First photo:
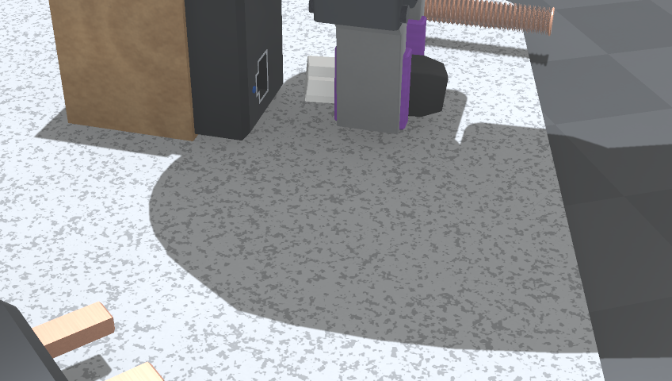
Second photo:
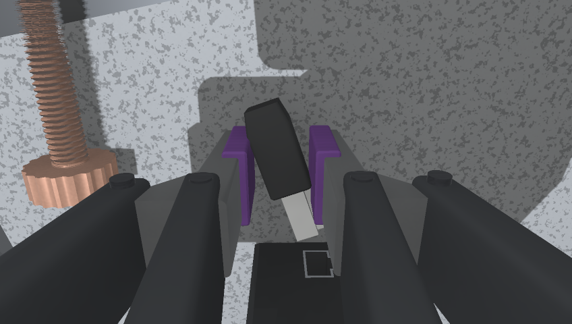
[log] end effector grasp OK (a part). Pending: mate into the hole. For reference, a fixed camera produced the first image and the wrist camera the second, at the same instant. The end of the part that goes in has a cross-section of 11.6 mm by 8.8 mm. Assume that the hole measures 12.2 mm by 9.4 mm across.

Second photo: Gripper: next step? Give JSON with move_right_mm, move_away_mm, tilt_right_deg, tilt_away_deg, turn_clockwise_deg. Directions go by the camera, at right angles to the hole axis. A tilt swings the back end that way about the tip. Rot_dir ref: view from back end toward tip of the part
{"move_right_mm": 3.5, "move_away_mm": -0.3, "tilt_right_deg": 19, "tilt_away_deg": -4, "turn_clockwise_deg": 0}
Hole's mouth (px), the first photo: (263,76)
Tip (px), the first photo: (306,78)
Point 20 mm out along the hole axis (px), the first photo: (329,85)
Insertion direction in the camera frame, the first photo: [-0.97, -0.15, 0.21]
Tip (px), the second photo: (307,229)
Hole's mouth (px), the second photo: (317,263)
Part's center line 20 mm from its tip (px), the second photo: (285,171)
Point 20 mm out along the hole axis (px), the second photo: (319,208)
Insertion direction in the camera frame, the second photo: [0.00, 0.93, 0.37]
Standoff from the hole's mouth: 12.1 mm
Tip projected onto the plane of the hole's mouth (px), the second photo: (306,262)
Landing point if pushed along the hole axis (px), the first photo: (266,73)
